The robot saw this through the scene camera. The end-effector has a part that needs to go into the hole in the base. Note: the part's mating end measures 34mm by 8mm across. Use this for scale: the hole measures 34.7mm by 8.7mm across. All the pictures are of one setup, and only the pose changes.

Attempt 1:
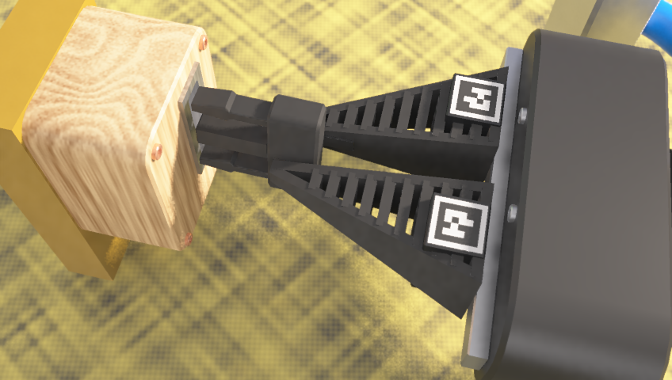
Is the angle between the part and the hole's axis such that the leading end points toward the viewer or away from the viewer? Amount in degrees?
1 degree toward
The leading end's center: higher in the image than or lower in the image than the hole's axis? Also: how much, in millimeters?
1.5 mm lower
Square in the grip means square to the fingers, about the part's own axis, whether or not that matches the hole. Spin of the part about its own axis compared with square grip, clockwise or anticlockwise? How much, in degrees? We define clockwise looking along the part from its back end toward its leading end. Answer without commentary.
5 degrees clockwise
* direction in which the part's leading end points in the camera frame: [-0.97, -0.22, 0.06]

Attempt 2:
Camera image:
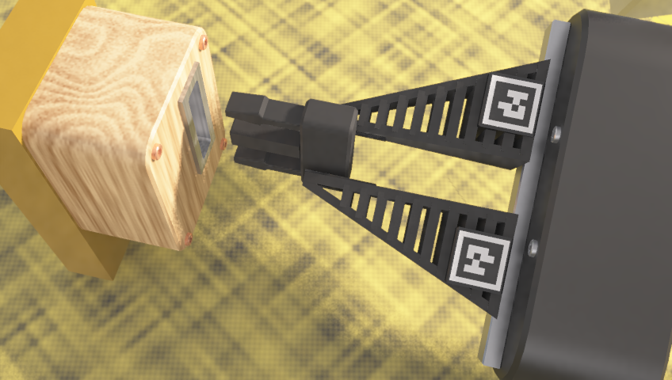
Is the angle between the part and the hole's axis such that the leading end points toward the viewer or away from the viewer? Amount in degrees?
0 degrees
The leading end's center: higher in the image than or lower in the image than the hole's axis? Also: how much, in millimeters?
0.0 mm
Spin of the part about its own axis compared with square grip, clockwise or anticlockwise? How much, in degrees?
27 degrees clockwise
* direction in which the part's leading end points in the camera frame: [-0.98, -0.20, 0.07]

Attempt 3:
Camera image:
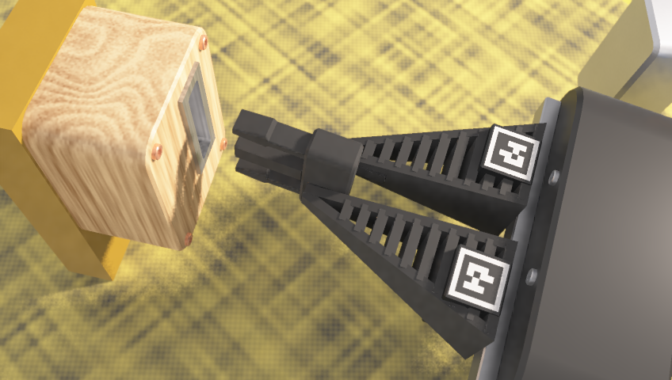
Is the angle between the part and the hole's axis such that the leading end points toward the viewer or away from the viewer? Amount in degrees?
1 degree toward
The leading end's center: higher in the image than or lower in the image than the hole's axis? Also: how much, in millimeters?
3.8 mm lower
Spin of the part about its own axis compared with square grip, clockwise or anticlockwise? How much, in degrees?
0 degrees
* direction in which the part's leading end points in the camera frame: [-0.94, -0.34, 0.04]

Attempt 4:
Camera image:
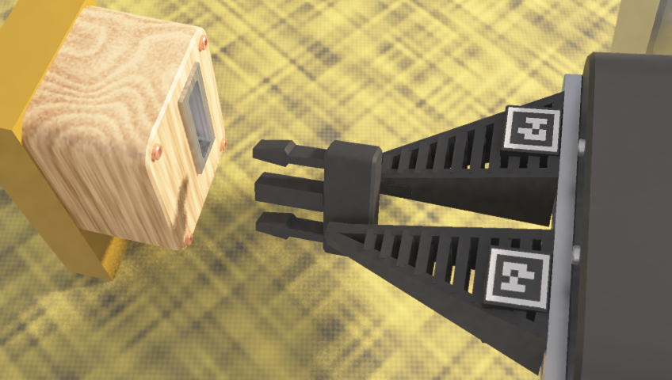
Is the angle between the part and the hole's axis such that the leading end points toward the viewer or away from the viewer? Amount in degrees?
9 degrees away
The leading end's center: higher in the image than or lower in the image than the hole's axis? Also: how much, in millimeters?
16.6 mm lower
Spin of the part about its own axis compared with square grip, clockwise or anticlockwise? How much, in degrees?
30 degrees clockwise
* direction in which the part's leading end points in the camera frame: [-0.96, -0.15, 0.23]

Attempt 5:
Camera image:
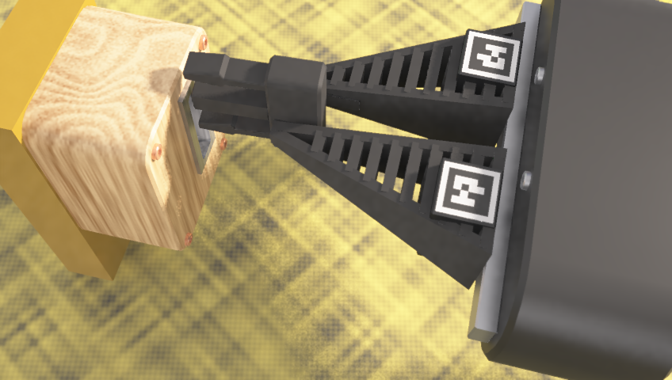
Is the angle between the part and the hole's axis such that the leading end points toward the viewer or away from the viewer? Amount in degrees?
2 degrees toward
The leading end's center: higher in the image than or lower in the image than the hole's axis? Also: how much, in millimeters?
8.9 mm higher
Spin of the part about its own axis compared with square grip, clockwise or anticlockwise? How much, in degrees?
0 degrees
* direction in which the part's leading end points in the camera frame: [-0.99, -0.16, 0.05]
